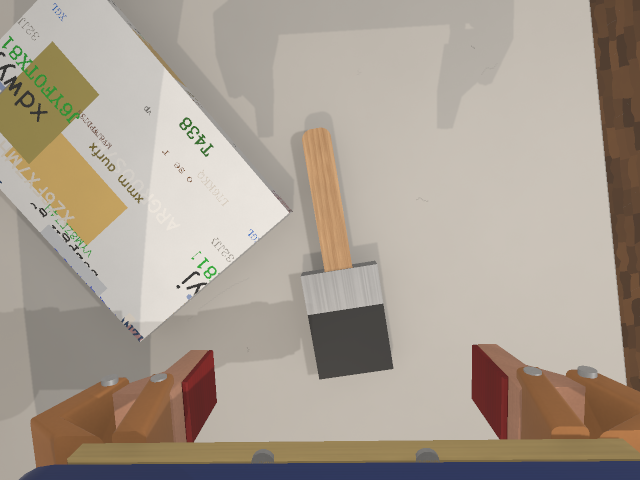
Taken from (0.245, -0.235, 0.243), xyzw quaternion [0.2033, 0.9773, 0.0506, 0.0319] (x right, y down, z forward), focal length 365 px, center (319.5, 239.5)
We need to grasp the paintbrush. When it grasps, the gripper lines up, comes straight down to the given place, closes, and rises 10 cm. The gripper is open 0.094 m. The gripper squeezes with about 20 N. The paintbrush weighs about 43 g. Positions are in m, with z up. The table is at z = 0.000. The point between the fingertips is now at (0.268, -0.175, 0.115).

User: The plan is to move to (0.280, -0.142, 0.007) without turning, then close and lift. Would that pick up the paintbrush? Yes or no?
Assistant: Yes
